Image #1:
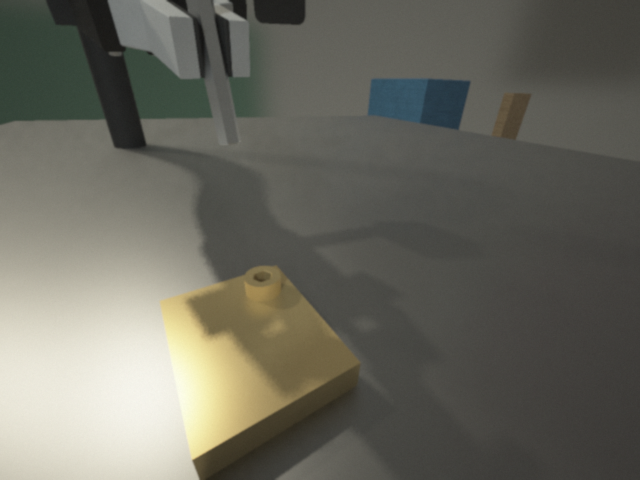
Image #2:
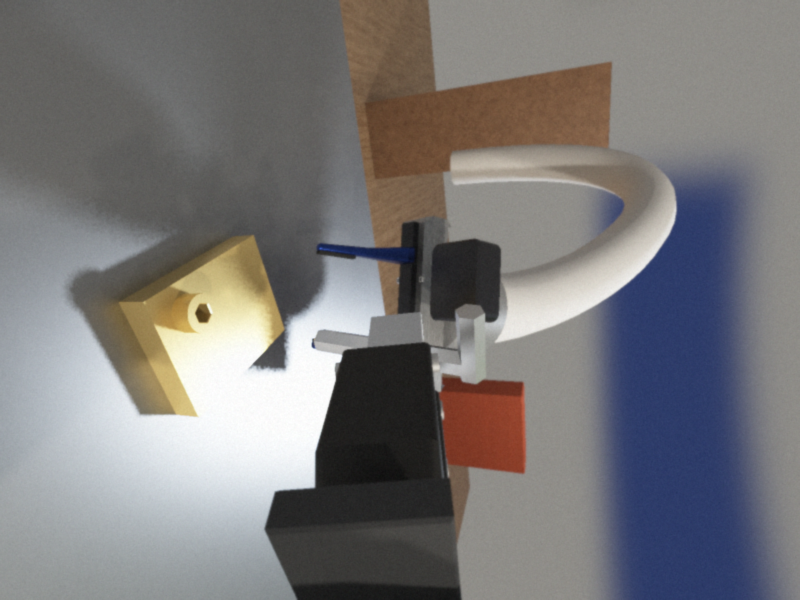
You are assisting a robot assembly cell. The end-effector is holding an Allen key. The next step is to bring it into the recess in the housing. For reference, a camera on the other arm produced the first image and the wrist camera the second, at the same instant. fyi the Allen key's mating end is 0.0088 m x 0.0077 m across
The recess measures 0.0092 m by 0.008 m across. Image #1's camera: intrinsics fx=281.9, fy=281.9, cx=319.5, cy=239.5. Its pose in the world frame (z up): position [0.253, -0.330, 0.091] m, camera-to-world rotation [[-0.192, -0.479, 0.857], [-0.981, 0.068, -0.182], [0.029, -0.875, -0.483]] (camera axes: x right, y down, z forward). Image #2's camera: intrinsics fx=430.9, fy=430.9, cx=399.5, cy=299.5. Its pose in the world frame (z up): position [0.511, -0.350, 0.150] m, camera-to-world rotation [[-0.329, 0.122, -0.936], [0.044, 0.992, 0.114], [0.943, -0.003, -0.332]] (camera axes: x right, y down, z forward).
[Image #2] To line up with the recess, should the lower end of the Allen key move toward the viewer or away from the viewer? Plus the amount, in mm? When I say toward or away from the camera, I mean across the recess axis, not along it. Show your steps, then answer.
Image #2: tip at [319, 339], recess at [203, 313]
Image #1: tip at [230, 143], recess at [262, 275]
Let g be the gap along the axis, d the offset away from image #2's camera, and s the offset downward in image #2
s ≈ 9.5 mm
In image #2 it looks 38.9 mm out along the axis: 0.72 g + 0.69 d - 0.02 s = 38.9
In image #1 it looks 53.2 mm out along the axis: 0.81 g - 0.57 d + 0.13 s = 53.2
Solving: g = 60.0 mm, d = -5.9 mm
=> 5.9 mm away

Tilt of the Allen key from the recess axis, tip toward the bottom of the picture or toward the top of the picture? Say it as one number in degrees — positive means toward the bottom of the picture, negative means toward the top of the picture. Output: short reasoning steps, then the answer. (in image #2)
Tip at [319, 339]
50 mm back along its center line: [450, 360]
If it were straight, that would be at [453, 343]
The difference has a component of 16.8 px toward the bottom of the picture
At about 3.08 px/mm, that's 16.8 / 3.08 = 5.5 mm
Its back end leans asin(5.5 / 50) = 6° that way, so its tip points toward the top of the picture
=> -6

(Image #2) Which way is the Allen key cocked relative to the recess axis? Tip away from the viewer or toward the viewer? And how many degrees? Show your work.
If it were straight, the Allen key would be seen about 60° from end-on
It's seen about 58° from end-on
Its back end leans 60 - 58 = 2° toward the viewer, so its tip points away from the viewer
=> 2 degrees away

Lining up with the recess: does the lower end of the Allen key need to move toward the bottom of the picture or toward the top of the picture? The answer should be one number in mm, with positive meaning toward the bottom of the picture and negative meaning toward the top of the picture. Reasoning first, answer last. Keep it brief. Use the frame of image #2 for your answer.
Tip at [319, 339], recess at [203, 313]
Gap along the axis ≈ 59.9 mm
Pushed straight in, it lands at [191, 335]
Its miss has a component of 22.7 px toward the bottom of the picture
Scale that way ≈ 2.38 px/mm
Offset = 22.7 / 2.38 = 9.5 mm
=> -9.5
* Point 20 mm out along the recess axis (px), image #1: [259, 239]
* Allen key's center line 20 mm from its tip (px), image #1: [218, 86]
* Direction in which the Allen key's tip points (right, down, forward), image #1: [0.08, 0.89, 0.44]
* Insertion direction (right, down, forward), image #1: [-0.03, 0.88, 0.48]
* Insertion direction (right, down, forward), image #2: [-0.94, 0.00, 0.33]
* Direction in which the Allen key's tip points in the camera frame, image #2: [-0.92, -0.10, 0.38]
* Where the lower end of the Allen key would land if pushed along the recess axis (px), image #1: [245, 268]

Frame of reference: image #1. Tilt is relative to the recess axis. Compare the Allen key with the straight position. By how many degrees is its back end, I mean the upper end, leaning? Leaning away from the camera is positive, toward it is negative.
+4°

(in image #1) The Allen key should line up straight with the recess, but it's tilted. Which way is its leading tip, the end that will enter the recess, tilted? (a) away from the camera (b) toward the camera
b
